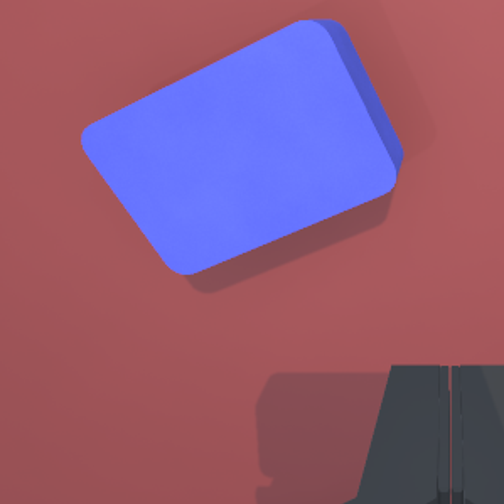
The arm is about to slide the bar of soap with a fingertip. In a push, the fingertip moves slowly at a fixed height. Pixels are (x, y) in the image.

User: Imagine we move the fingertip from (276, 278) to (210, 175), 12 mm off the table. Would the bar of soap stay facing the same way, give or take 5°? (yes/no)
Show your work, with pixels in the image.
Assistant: In the image, it goes mostly up.
The center of mass is at (255, 149).
The push's line passes left of the center of mass.
Pushing up, left of the center of mass, turns it clockwise.
Answer: no
